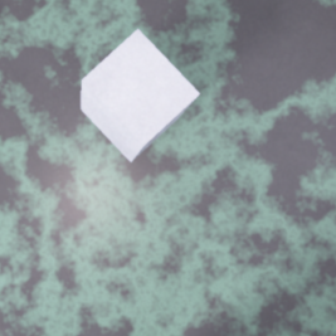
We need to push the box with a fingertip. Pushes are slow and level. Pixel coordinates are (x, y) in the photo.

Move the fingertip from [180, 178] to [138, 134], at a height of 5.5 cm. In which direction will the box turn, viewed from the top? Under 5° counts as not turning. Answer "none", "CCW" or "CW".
CW
